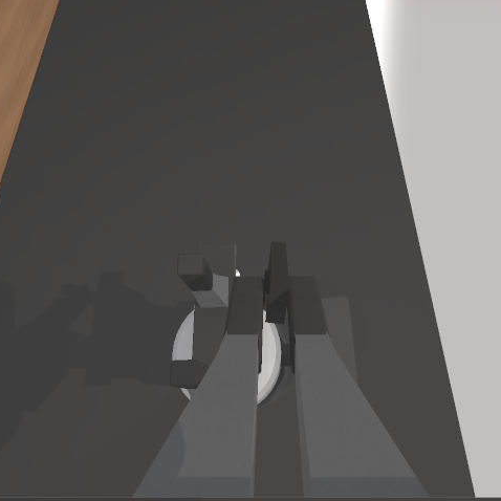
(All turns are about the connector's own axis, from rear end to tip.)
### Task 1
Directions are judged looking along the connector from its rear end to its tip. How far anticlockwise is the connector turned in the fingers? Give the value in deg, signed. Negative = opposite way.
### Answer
-6.9

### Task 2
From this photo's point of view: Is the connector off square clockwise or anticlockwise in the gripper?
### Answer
clockwise

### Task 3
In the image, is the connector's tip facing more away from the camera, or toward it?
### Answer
away
